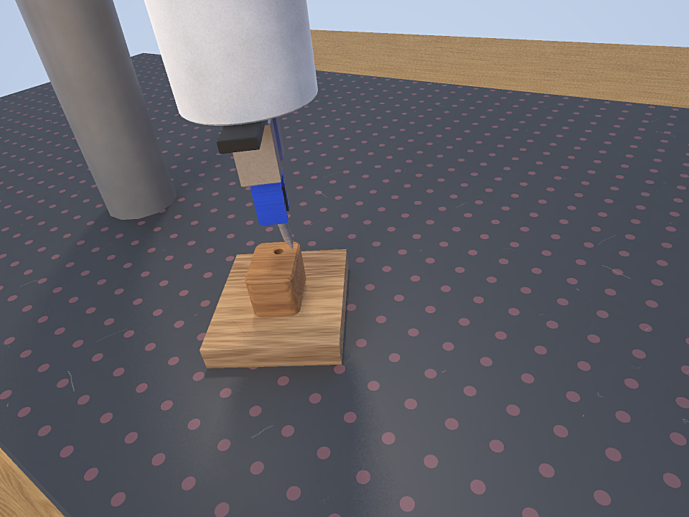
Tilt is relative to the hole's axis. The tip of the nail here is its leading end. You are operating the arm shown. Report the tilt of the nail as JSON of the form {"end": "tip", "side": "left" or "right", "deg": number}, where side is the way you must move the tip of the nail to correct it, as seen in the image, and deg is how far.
{"end": "tip", "side": "left", "deg": 9}
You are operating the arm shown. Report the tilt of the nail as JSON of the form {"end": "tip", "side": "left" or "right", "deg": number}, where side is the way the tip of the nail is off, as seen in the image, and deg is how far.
{"end": "tip", "side": "right", "deg": 9}
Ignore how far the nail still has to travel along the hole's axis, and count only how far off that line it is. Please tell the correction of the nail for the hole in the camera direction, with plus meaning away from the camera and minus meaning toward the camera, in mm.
+11 mm
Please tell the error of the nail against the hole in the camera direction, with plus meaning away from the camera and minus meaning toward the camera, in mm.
-11 mm
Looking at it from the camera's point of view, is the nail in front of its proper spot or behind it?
front
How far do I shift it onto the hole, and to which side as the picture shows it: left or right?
9 mm to the left
